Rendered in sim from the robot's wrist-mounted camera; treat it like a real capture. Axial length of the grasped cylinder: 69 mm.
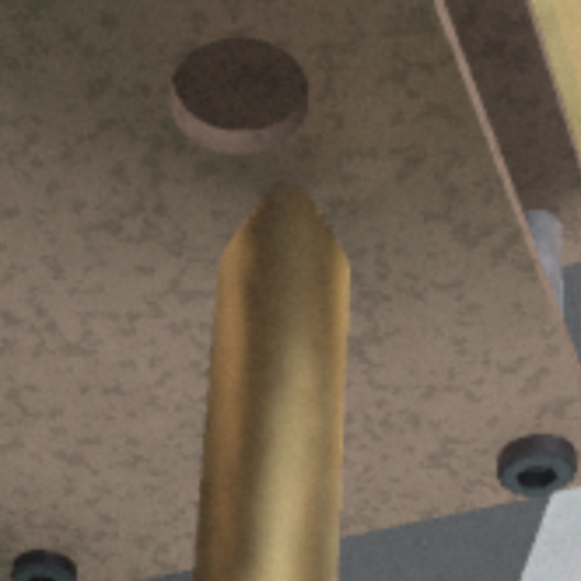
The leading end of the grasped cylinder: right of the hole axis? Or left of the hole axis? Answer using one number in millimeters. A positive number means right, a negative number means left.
+3.6
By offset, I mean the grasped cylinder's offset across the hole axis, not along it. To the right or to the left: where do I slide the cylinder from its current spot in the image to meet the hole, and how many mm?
To the left, 3.6 mm
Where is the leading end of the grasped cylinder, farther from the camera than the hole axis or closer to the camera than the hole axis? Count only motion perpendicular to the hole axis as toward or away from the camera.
Farther
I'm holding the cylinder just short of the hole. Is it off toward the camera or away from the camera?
It's off away from the camera.
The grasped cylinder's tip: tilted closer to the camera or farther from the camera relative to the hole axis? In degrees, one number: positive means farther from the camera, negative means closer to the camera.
0
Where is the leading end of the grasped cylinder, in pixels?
[286, 212]
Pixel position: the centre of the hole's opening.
[239, 98]
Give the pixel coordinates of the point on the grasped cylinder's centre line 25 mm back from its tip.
[267, 528]
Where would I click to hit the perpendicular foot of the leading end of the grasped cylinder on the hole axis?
[236, 128]
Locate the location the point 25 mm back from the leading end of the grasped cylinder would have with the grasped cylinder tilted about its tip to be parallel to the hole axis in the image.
[267, 528]
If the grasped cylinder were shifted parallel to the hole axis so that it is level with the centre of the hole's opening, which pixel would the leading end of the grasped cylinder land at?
[288, 183]
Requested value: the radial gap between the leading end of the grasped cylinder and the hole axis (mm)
7.7 mm
